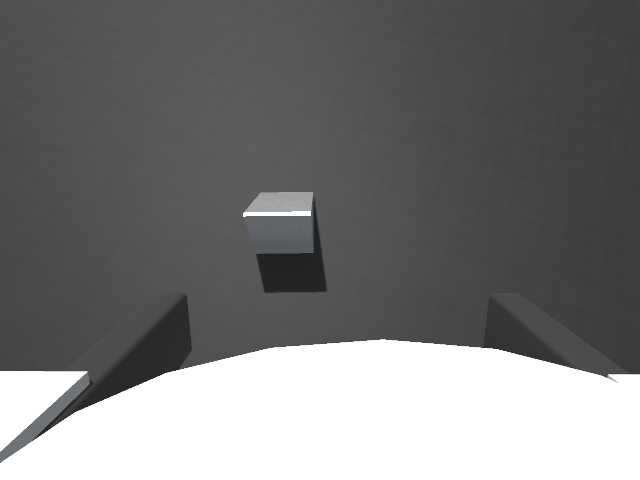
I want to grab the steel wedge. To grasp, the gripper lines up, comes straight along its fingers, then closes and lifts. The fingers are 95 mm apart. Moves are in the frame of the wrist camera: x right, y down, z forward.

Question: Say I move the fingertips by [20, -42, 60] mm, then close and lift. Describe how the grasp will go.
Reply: A finger hits the steel wedge on the way in.

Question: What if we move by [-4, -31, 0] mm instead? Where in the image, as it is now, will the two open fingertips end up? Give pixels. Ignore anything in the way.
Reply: [179, 225] and [471, 224]

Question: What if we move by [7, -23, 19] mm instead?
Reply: [226, 249] and [479, 250]

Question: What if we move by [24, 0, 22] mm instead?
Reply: [272, 308] and [519, 309]

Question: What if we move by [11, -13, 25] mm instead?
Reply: [242, 274] and [484, 274]

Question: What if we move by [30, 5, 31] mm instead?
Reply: [290, 315] and [522, 316]
